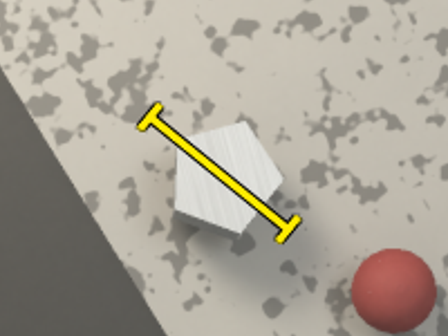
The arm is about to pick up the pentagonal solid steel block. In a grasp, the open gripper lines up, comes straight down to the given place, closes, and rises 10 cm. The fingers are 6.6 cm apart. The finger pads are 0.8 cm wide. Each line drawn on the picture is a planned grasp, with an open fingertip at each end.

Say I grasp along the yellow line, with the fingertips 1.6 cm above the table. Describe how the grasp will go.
It's held firmly, and lifts cleanly.
